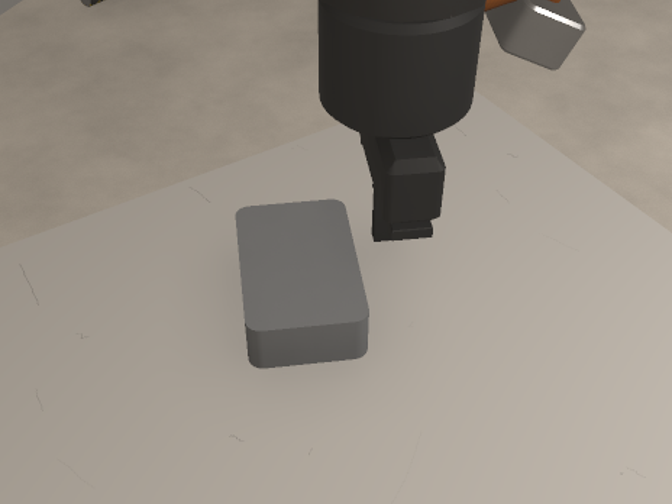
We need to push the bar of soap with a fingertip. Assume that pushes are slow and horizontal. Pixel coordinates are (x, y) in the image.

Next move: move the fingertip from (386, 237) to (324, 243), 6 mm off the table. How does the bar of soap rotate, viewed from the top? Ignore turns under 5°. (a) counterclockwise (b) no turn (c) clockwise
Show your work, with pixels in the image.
In the image, it goes mostly left.
The center of mass is at (299, 279). Projected to the push's height, it's at (299, 287).
The push's line passes above the center of mass.
Pushing left, above the center of mass, turns it counterclockwise.
Answer: a
